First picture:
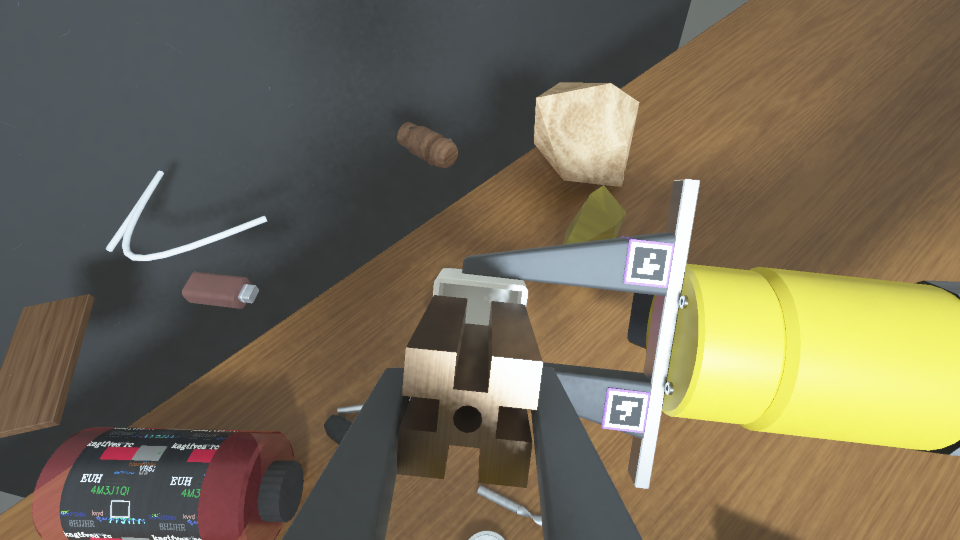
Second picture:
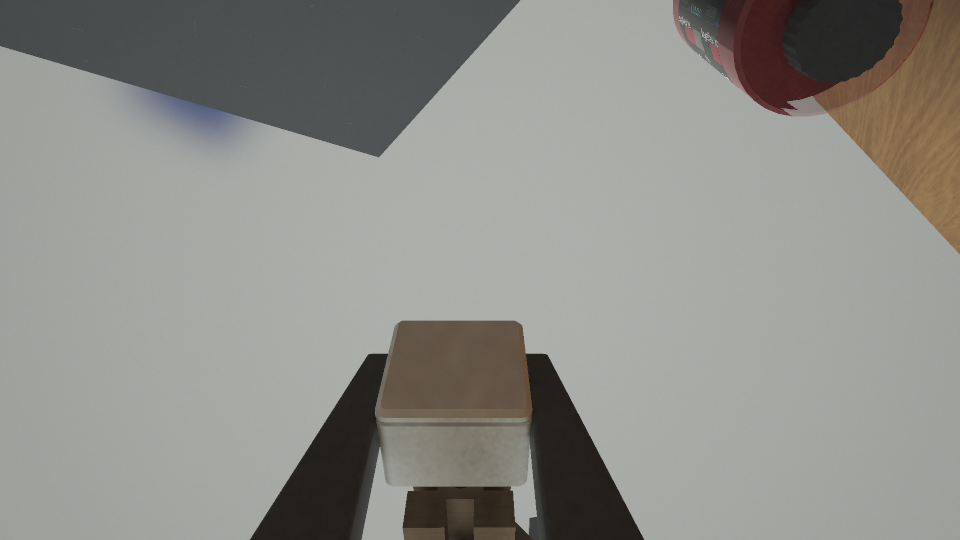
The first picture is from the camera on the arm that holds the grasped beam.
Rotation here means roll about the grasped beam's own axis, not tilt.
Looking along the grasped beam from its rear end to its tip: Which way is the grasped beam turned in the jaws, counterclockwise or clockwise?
Clockwise
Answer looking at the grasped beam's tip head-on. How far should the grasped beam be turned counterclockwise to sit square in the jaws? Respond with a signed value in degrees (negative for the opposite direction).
-6.7
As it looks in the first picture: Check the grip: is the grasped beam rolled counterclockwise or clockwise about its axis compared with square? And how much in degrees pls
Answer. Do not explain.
6.7° clockwise
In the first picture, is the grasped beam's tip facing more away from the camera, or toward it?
Away
